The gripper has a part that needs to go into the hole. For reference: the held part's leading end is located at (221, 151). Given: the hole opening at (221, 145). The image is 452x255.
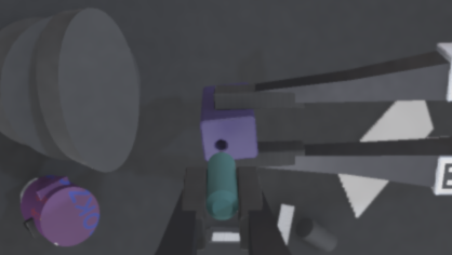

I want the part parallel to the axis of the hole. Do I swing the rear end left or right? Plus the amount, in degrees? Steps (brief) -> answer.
Leading end at (221, 151)
50 mm back along its center line: (222, 206)
If it were straight, that would be at (221, 219)
The difference has a component of 0.8 px right
At about 3.22 px/mm, that's 0.8 / 3.22 = 0.2 mm
Its rear end leans asin(0.2 / 50) = 0° that way
Answer: 0 degrees
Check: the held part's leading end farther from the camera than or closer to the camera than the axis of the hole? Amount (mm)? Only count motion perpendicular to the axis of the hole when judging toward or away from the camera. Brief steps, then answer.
Leading end at (221, 151), hole at (221, 145)
Gap along the axis ≈ 4.6 mm
Pushed straight in, it lands at (221, 146)
Its miss has a component of 0.8 px farther from the camera
Scale that way ≈ 2.25 px/mm
Offset = 0.8 / 2.25 = 0.4 mm
Answer: 0.4 mm farther
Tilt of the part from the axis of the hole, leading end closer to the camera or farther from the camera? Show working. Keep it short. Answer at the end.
Leading end at (221, 151)
50 mm back along its center line: (222, 206)
If it were straight, that would be at (221, 219)
The difference has a component of 12.7 px closer to the camera
At about 2.74 px/mm, that's 12.7 / 2.74 = 4.6 mm
Its rear end leans asin(4.6 / 50) = 5° that way, so its leading end points farther from the camera
Answer: farther
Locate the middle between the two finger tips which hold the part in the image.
(221, 180)
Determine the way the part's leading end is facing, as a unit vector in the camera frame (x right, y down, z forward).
[-0.01, -0.36, 0.93]
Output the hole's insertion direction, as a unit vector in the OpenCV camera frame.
[-0.01, -0.44, 0.90]
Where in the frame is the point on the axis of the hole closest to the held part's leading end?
(221, 150)
